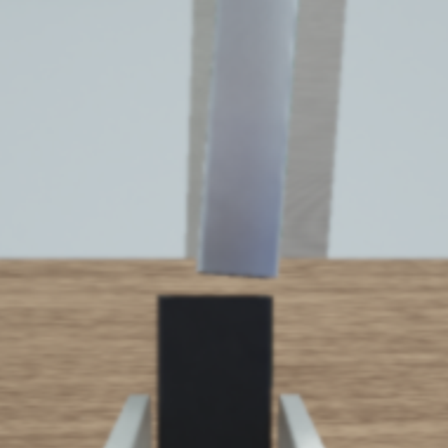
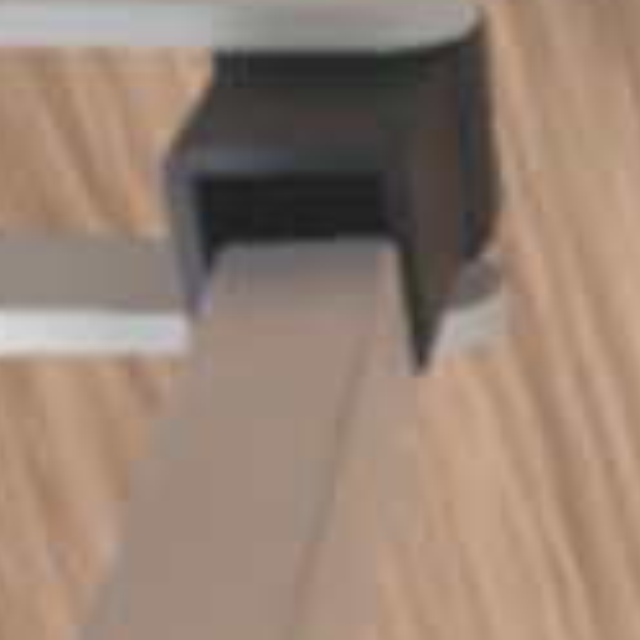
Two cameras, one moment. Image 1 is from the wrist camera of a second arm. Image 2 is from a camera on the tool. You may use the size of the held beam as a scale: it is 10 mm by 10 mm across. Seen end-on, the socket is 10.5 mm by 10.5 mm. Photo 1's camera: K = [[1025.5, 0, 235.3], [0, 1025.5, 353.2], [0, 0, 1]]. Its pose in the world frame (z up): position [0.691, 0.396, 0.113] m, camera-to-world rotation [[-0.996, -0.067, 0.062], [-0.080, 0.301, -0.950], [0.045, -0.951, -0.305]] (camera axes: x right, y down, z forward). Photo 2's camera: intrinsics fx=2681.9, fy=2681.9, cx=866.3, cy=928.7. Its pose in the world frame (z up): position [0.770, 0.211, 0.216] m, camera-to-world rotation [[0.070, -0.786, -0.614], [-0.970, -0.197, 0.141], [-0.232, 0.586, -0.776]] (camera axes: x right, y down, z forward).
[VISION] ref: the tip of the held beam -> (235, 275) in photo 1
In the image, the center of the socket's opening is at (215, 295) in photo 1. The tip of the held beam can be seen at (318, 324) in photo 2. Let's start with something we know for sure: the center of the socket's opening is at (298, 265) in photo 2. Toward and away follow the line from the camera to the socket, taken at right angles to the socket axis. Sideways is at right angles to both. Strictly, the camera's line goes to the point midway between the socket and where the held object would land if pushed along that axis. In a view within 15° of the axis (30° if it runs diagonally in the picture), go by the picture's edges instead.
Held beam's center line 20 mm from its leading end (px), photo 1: (247, 115)
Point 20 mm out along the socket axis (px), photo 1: (216, 133)
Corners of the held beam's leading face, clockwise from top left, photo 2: (215, 247), (392, 238), (417, 398), (247, 406)
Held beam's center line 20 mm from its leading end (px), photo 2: (271, 497)
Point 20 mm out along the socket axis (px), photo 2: (235, 408)
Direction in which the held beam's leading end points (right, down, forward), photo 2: [-0.04, -0.63, 0.78]
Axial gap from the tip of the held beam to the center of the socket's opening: 2 mm
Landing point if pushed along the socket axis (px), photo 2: (325, 307)
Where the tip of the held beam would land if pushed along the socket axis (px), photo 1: (235, 295)

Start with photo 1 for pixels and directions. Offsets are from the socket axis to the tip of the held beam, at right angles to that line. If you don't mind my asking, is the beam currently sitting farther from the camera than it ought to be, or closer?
farther

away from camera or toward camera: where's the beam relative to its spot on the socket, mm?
away from camera, 1 mm

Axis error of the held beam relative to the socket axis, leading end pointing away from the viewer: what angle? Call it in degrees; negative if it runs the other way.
-1

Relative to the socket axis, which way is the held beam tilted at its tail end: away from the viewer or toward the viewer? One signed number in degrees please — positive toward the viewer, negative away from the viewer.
-1

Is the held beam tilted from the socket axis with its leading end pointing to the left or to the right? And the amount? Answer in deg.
4° left

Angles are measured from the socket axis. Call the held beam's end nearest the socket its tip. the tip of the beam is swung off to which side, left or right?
left
